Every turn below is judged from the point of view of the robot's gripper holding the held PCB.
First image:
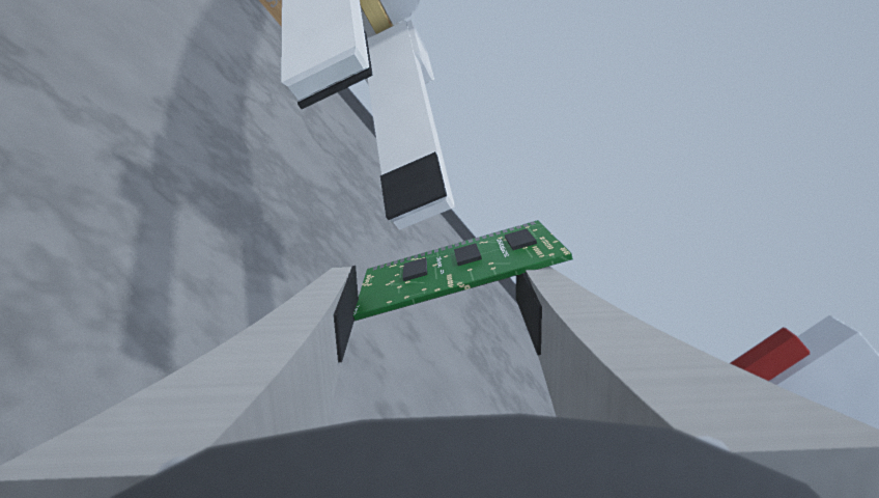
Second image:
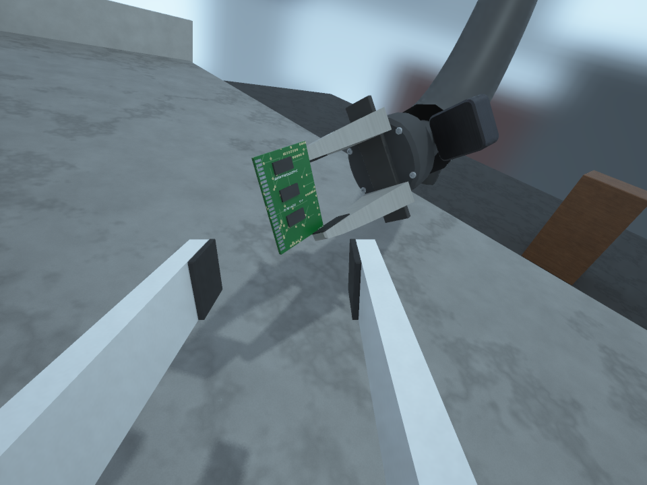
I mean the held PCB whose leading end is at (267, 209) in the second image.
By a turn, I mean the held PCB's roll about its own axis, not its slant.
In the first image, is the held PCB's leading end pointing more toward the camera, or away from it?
away

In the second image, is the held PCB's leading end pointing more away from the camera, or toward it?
toward

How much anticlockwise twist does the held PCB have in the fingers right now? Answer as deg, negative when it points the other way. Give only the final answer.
14
